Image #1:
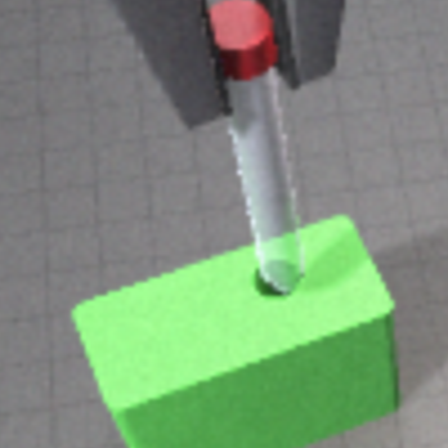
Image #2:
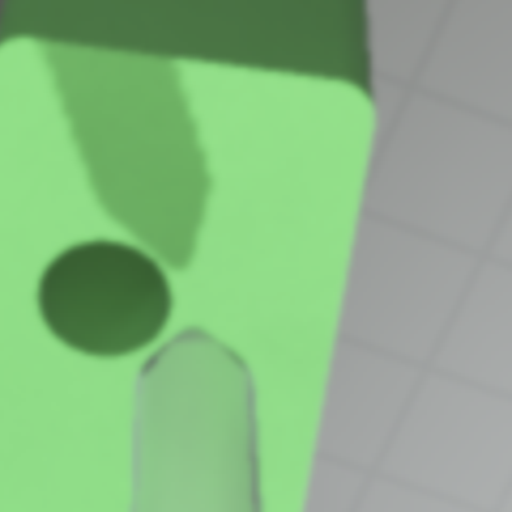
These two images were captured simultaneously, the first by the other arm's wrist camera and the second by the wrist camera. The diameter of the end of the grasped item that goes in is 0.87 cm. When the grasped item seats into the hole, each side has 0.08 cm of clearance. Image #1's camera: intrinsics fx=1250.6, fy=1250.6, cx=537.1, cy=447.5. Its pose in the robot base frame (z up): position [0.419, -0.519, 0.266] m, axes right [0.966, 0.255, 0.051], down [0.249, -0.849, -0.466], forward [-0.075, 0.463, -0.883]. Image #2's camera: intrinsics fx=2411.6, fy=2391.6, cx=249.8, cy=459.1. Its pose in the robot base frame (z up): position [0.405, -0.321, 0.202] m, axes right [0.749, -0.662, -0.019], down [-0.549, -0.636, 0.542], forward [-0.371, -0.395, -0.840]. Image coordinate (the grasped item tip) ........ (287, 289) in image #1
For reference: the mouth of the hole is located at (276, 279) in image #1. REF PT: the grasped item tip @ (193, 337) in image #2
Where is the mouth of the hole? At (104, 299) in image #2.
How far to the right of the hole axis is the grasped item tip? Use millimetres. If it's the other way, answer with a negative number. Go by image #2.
6.9
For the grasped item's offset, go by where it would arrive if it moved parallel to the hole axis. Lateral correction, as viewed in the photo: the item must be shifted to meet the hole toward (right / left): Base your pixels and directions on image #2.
Left
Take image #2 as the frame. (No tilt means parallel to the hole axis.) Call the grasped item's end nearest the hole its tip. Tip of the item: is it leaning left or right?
Left.
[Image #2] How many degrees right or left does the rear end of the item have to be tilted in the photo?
3° left.
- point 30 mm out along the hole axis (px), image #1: (256, 188)
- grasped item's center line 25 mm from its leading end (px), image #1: (273, 218)
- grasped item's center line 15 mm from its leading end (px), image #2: (195, 445)
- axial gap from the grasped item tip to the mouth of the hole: 4.9 mm
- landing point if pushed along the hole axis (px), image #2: (196, 305)
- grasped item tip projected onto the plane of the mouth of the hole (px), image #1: (290, 302)
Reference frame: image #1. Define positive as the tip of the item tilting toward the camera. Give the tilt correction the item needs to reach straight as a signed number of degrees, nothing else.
3
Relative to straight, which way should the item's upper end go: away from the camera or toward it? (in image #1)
Its upper end should go away from the camera.
